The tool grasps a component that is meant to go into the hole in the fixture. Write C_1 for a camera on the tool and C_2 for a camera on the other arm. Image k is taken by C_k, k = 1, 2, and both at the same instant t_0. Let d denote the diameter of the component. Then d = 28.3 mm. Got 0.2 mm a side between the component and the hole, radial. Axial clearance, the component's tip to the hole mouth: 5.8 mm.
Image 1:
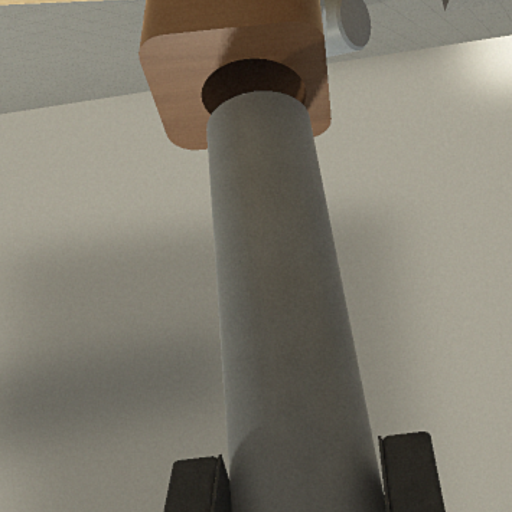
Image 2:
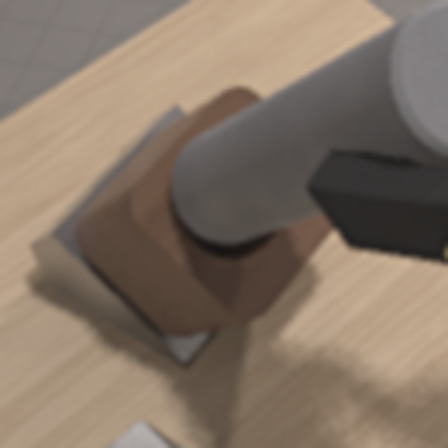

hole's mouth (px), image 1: [254, 96]
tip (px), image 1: [258, 123]
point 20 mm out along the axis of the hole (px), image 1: [255, 153]
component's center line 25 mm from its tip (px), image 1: [268, 198]
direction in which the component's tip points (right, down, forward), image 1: [-0.14, -0.75, 0.65]
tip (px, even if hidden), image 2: [225, 186]
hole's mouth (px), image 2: [230, 202]
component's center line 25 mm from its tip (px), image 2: [261, 169]
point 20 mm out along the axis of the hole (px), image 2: [263, 187]
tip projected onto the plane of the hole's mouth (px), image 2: [216, 190]
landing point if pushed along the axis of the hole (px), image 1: [257, 107]
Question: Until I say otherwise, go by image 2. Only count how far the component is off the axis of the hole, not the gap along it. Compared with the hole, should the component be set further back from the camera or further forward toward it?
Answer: Further back
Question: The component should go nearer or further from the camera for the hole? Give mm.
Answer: Further, 2.1 mm.
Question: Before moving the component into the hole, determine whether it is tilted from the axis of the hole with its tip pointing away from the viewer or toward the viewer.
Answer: away
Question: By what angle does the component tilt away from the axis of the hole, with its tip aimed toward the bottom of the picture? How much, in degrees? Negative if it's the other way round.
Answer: -1
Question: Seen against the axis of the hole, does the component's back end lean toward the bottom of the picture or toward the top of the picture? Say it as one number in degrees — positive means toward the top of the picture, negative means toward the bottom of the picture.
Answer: -1
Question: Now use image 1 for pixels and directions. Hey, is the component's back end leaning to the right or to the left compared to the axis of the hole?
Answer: right
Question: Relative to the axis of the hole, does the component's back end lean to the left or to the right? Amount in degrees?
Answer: 4° right
